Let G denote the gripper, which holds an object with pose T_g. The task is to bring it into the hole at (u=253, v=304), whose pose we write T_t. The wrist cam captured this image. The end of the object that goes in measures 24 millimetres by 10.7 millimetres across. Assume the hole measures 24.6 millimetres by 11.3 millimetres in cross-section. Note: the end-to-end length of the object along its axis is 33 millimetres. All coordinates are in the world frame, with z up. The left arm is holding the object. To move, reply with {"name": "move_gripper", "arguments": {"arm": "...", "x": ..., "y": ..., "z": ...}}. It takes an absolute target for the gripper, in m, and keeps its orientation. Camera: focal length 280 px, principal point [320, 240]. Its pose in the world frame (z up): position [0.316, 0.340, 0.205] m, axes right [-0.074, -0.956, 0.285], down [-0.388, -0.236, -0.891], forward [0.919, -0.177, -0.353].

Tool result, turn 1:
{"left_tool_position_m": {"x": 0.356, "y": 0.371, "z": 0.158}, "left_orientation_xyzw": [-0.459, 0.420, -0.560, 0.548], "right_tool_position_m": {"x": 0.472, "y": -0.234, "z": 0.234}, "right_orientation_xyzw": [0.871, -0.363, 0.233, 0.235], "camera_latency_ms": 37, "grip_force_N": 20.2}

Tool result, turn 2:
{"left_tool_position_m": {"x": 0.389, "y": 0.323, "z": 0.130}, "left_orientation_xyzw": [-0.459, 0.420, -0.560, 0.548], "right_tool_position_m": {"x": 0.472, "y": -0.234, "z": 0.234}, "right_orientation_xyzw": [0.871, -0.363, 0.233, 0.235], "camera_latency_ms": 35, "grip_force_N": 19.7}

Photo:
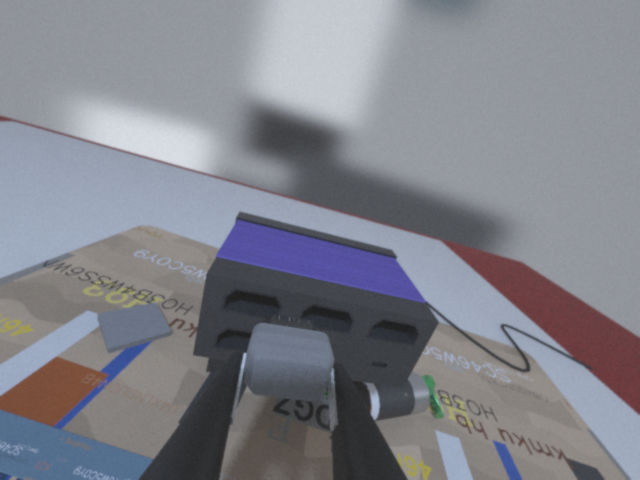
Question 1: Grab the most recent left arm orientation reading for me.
[-0.459, 0.420, -0.560, 0.548]
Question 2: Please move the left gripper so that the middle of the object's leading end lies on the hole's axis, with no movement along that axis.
{"name": "move_gripper", "arguments": {"arm": "left", "x": 0.389, "y": 0.340, "z": 0.130}}
